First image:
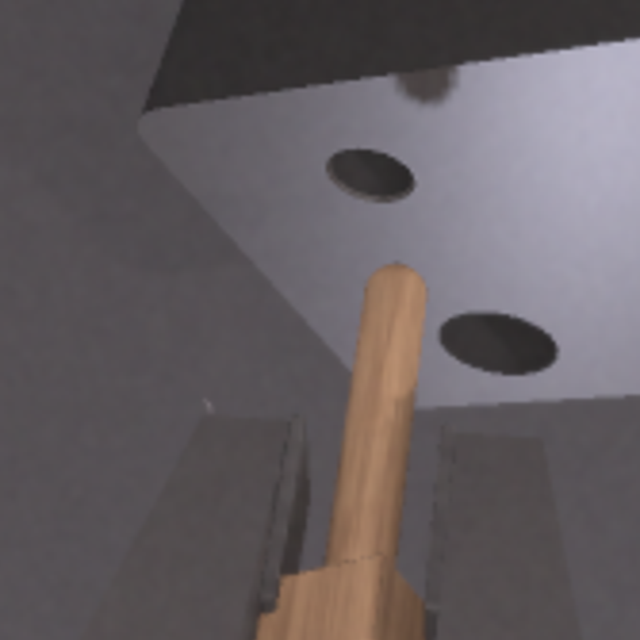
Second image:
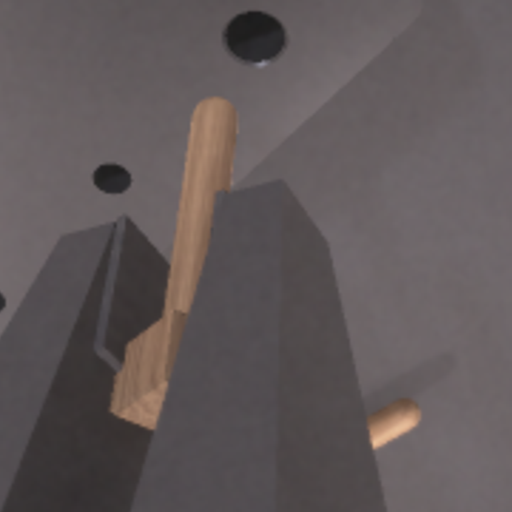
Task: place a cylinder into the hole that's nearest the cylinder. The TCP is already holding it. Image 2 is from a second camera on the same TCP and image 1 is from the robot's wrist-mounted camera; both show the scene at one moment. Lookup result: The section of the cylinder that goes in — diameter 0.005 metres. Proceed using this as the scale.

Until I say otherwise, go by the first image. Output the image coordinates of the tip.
(398, 272)
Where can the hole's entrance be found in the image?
(370, 176)
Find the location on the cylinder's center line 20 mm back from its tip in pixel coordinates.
(372, 474)
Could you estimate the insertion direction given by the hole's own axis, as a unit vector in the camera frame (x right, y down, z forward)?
[0.15, -0.81, 0.57]
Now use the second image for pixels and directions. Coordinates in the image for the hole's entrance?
(255, 38)
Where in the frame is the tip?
(217, 103)
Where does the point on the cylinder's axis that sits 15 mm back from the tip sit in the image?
(203, 212)
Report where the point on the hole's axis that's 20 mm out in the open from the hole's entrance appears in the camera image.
(243, 143)
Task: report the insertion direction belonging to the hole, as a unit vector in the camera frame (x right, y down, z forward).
[0.01, -0.53, 0.85]
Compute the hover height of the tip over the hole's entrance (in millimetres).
9.4
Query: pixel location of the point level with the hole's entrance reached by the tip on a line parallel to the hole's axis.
(224, 56)
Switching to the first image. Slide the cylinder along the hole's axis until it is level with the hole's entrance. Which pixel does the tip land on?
(421, 178)
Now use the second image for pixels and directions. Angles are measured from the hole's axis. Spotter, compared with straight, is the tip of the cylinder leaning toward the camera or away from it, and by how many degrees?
Toward the camera, 13°
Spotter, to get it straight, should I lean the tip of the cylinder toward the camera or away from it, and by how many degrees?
Away from the camera, 13°
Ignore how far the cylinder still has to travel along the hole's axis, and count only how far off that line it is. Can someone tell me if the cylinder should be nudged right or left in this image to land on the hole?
It should be nudged right.
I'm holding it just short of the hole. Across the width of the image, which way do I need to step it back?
To the right.
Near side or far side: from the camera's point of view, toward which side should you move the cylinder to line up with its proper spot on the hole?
Near side
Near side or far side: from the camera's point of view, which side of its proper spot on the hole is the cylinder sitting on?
Far side
